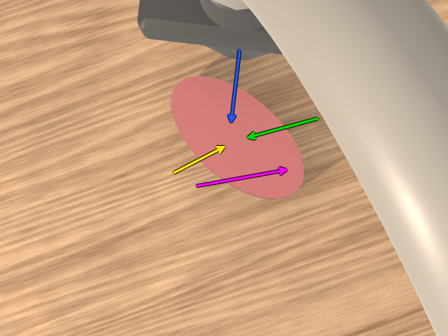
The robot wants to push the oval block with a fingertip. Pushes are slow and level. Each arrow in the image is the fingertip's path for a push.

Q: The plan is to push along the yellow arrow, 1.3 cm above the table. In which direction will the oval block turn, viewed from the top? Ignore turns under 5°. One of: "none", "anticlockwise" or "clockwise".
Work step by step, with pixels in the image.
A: The push goes from (174, 172) to (223, 147).
In the image, it goes mostly right.
The center of mass is at (237, 139).
The push's line passes through the center of mass.
Pushing right, through the center of mass, slides it with almost no turn.
Answer: none
